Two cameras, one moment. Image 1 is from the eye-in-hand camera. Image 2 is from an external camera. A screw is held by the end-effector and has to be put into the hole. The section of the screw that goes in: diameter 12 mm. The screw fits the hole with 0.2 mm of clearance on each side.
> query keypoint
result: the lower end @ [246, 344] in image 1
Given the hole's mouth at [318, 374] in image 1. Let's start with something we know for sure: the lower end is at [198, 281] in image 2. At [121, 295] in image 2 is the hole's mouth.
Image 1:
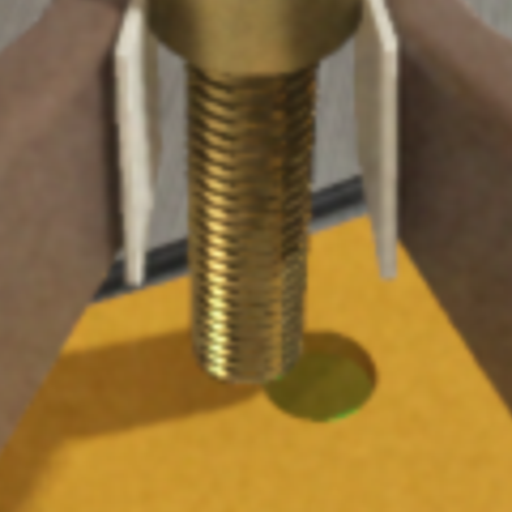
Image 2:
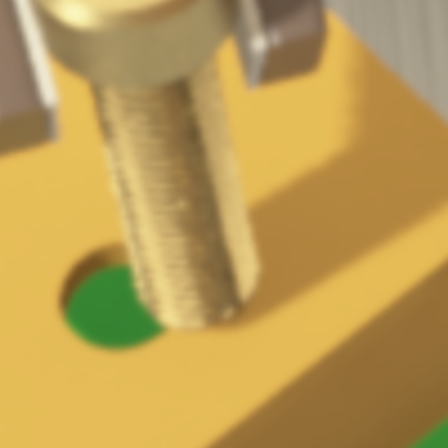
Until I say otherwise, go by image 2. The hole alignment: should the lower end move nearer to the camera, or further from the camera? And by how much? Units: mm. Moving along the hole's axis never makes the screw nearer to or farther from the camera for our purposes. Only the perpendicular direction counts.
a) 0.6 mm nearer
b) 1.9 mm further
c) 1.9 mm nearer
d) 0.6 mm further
b
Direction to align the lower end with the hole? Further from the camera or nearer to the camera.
further
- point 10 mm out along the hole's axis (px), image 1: [322, 319]
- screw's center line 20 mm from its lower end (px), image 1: [248, 223]
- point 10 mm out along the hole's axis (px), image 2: [108, 243]
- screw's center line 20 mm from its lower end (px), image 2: [174, 172]
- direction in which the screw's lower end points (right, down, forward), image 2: [0.11, 0.58, 0.80]
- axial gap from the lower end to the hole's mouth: 2.5 mm
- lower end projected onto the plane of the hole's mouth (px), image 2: [201, 294]
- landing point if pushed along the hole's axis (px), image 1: [246, 357]
